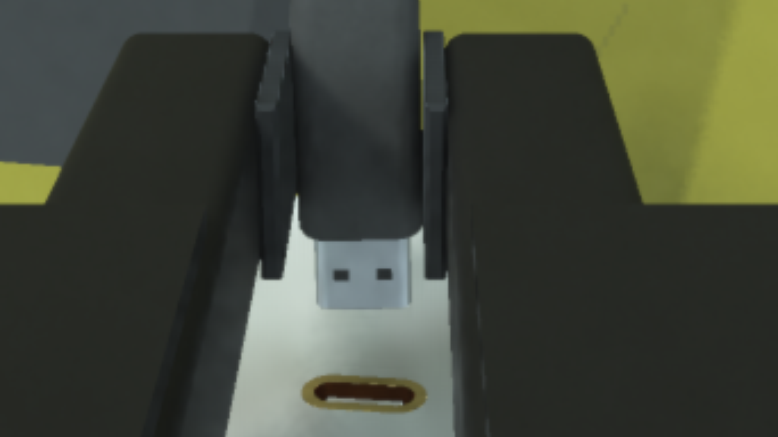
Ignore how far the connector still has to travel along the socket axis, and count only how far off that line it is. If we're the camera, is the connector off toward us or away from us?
away from us
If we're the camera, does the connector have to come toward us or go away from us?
toward us
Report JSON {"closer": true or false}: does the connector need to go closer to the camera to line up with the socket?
{"closer": true}
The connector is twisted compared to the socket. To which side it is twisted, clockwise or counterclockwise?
Counterclockwise
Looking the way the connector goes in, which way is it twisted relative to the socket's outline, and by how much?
Counterclockwise, 7°
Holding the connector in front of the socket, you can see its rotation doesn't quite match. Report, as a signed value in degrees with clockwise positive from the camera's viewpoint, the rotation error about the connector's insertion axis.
-7 degrees
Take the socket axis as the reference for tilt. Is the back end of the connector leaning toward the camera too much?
No
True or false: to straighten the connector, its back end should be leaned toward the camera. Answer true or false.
true
